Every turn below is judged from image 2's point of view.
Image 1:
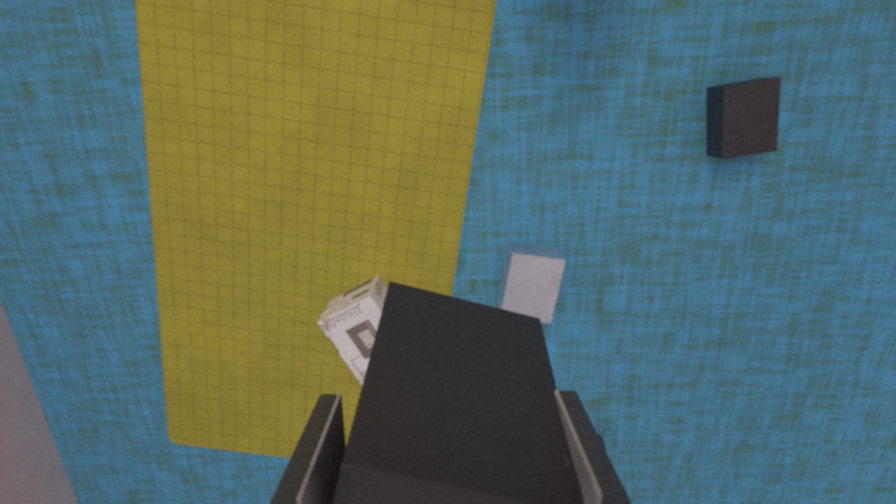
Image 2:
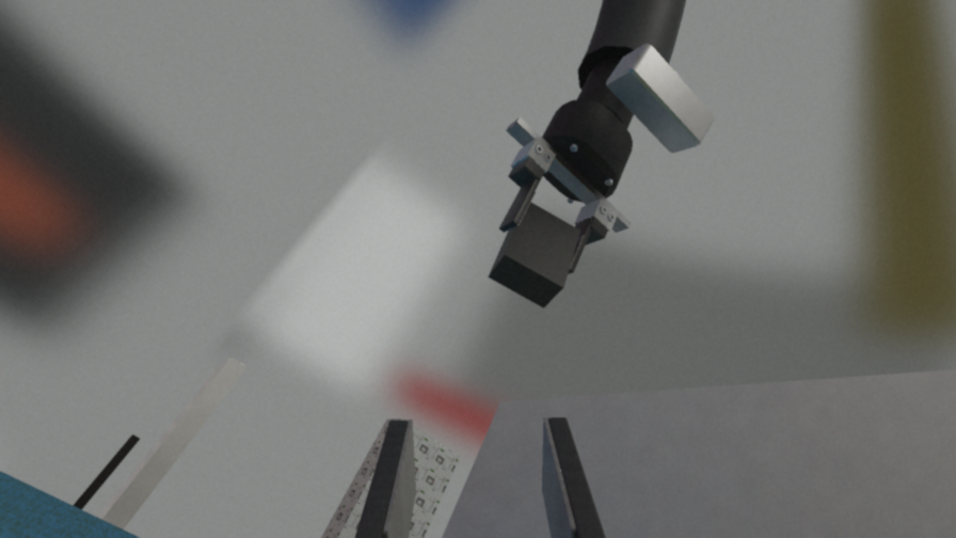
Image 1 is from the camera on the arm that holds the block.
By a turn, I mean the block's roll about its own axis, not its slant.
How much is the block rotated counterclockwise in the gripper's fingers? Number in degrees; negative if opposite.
+16.2
